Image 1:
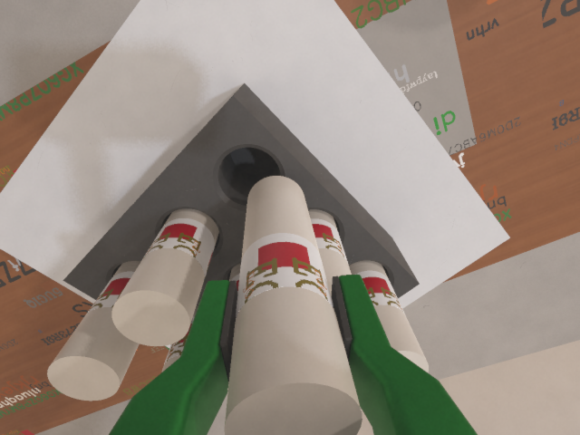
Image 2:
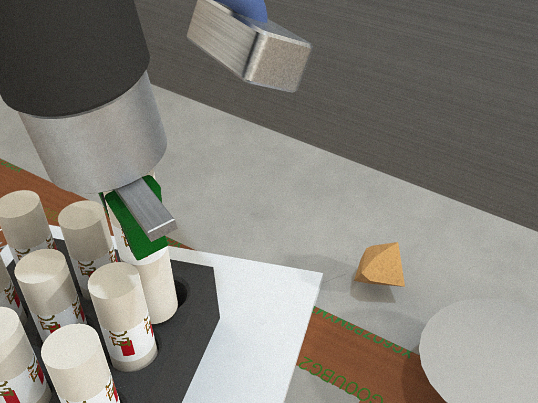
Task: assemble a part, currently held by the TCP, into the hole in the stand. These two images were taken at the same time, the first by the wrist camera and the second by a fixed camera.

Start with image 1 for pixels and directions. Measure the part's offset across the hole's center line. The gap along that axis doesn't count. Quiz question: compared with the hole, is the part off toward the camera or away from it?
Away from it

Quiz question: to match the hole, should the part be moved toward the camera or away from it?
Toward it

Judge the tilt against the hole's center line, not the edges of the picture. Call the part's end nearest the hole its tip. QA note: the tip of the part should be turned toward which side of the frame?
Right

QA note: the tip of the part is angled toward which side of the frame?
Left

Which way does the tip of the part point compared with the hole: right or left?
Left

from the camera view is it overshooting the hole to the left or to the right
to the right

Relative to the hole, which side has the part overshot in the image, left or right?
Right

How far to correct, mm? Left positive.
12.9 mm
